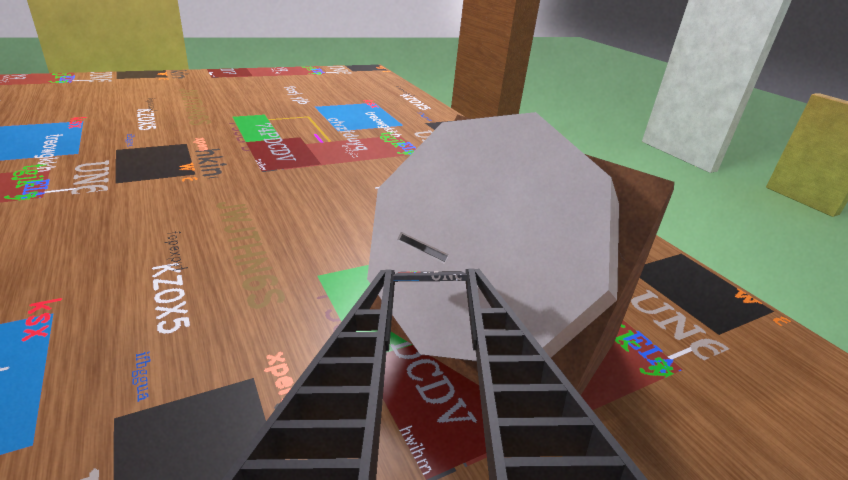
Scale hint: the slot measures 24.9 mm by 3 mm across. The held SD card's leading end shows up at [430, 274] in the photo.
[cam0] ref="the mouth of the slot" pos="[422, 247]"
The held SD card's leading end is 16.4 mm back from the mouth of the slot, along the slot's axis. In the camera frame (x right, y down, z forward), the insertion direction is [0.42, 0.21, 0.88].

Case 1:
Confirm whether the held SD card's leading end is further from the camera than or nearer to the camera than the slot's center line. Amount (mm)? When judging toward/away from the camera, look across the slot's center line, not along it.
nearer, 17 mm

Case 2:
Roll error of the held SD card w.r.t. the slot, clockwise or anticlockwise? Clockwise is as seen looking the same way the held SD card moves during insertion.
anticlockwise

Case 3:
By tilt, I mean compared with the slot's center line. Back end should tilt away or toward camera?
away

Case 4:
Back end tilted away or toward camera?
toward

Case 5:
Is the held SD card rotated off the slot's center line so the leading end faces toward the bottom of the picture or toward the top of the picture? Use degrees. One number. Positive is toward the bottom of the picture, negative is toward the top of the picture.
-1

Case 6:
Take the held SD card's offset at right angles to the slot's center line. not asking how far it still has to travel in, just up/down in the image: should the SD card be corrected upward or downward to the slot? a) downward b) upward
b
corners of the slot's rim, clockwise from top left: [401, 233], [447, 255], [444, 261], [398, 239]
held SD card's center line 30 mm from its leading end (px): [430, 277]
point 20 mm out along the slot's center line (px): [400, 237]
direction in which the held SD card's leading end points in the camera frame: [0.01, 0.03, 1.00]
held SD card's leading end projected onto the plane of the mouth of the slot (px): [446, 279]
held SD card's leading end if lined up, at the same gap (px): [404, 239]
